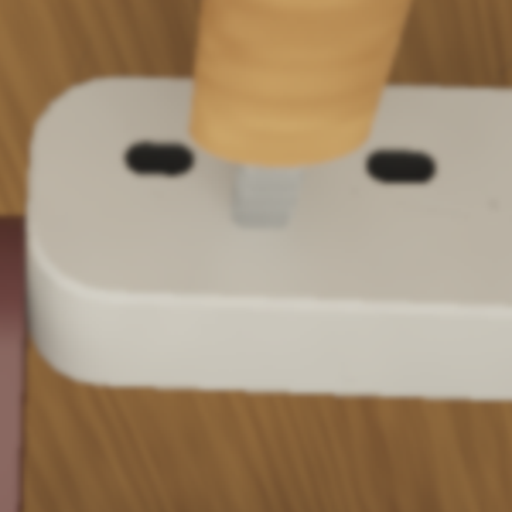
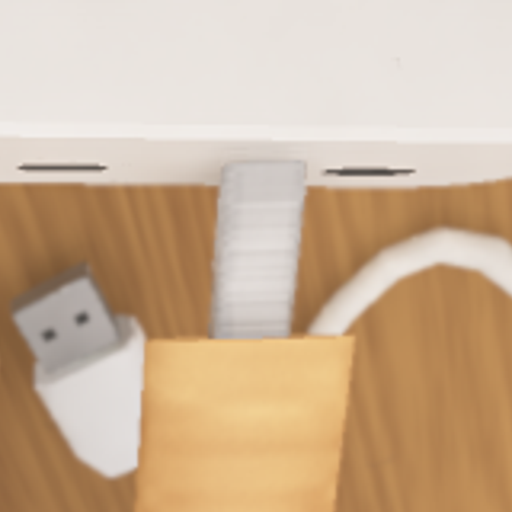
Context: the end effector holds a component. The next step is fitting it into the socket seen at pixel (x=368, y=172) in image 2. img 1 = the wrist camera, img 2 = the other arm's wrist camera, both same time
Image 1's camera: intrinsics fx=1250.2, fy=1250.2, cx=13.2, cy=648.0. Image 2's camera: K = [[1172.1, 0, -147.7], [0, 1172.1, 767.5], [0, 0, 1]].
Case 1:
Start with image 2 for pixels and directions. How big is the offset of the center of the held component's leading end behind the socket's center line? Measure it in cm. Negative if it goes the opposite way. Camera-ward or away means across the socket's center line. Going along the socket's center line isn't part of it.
-0.94
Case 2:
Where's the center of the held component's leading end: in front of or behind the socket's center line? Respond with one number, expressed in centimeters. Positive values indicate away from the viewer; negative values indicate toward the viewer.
-0.94
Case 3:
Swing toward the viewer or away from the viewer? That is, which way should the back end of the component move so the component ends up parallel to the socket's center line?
Toward
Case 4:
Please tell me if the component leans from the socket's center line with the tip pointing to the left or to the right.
Left
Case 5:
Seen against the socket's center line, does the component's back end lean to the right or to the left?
Right
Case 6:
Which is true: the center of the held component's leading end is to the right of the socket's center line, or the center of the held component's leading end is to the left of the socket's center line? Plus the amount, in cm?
0.76 cm left
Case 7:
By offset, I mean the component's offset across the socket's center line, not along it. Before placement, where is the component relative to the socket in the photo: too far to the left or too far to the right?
It's too far to the left.
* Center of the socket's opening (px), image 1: (159, 158)
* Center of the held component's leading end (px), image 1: (261, 215)
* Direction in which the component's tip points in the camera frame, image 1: [0.06, 0.31, 0.95]
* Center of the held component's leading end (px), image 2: (264, 163)
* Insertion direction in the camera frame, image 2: [0.01, -0.94, -0.35]
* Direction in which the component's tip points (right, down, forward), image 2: [-0.03, -0.93, -0.38]
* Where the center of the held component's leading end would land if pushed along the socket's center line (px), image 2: (264, 159)
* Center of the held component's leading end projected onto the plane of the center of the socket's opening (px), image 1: (260, 217)
